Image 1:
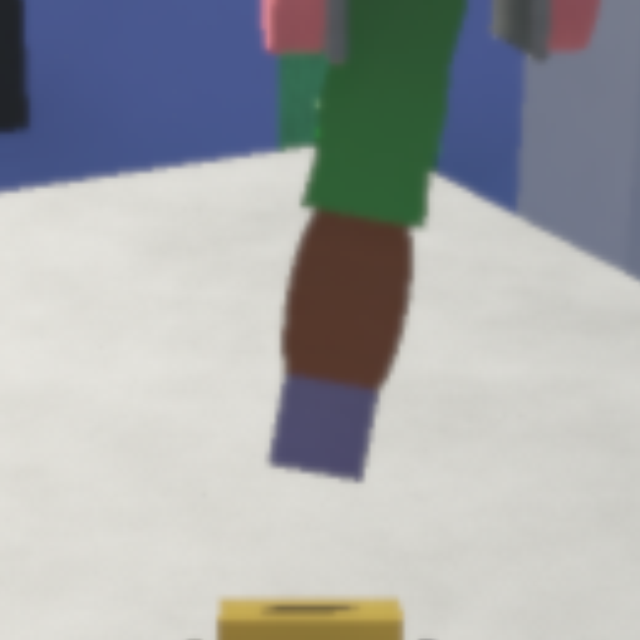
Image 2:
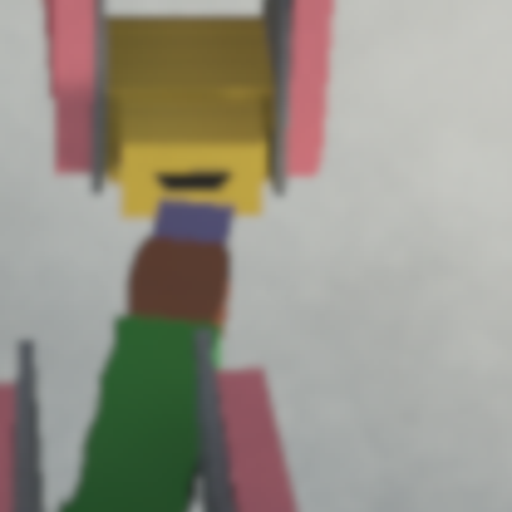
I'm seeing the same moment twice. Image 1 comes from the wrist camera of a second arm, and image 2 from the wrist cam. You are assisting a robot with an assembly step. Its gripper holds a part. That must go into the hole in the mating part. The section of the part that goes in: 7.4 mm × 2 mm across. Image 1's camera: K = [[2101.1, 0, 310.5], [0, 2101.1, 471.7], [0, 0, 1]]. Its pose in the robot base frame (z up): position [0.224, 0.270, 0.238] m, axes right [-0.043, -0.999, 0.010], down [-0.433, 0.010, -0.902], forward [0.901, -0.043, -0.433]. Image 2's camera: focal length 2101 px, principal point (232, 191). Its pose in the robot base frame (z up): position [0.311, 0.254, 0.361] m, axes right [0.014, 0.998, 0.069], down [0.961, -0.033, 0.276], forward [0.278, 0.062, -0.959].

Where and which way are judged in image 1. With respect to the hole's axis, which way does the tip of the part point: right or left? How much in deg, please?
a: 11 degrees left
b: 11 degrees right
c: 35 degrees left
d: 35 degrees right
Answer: a
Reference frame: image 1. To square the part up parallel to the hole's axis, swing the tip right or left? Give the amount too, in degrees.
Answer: Right, 11 degrees
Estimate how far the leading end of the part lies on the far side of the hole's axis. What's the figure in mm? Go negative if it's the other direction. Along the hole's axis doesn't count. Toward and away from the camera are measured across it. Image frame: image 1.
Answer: -5
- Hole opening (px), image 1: (310, 608)
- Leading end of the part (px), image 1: (314, 473)
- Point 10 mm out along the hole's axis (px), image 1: (309, 483)
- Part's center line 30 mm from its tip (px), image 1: (386, 83)
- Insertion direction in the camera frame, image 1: [0.00, 0.99, 0.13]
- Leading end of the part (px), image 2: (197, 209)
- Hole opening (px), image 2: (193, 181)
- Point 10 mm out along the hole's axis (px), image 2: (198, 239)
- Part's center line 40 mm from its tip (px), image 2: (133, 501)
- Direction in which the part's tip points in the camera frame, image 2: [0.12, -0.58, 0.80]
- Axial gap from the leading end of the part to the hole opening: 11 mm
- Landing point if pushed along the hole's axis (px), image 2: (190, 144)
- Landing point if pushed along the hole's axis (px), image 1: (315, 619)
